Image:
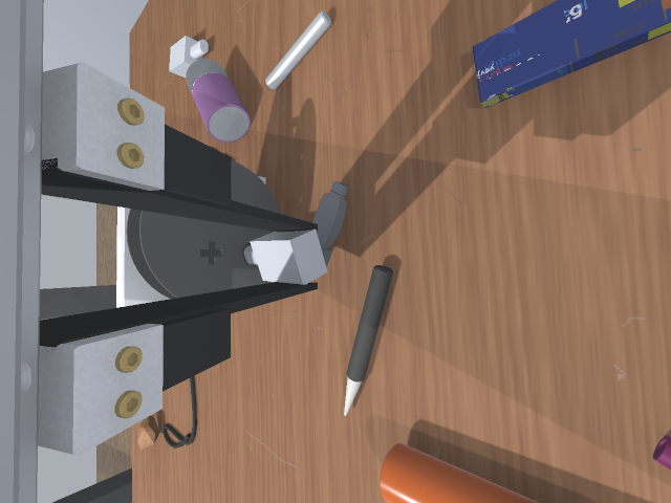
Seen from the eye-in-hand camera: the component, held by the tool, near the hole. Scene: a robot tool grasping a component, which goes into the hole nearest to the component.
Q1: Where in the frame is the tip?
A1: [250, 255]
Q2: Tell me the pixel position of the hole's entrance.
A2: [249, 253]
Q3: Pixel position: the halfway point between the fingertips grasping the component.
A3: [297, 256]
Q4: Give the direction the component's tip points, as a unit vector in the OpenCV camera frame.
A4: [-0.70, -0.01, 0.72]
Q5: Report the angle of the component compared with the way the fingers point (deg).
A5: 61.2 deg
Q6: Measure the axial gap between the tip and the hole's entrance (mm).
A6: 2.5 mm
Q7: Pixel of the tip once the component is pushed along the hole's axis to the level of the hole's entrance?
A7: [248, 255]
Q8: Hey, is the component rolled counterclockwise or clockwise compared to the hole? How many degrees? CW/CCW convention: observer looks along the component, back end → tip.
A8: Counterclockwise, 21.4 deg
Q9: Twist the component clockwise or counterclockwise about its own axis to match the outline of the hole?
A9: Clockwise
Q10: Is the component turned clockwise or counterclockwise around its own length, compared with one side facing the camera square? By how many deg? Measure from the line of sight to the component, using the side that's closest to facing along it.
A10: Counterclockwise, 22.8 deg
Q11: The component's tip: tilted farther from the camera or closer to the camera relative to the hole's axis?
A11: Farther
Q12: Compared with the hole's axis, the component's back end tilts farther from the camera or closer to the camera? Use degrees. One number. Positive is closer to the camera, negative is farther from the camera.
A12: 3.7
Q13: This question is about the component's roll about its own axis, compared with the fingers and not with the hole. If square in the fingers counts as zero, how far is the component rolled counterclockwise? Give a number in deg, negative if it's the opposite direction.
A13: 21.3
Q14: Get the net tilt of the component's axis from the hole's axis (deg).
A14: 3.8 deg
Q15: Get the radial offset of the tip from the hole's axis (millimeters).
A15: 1.5 mm
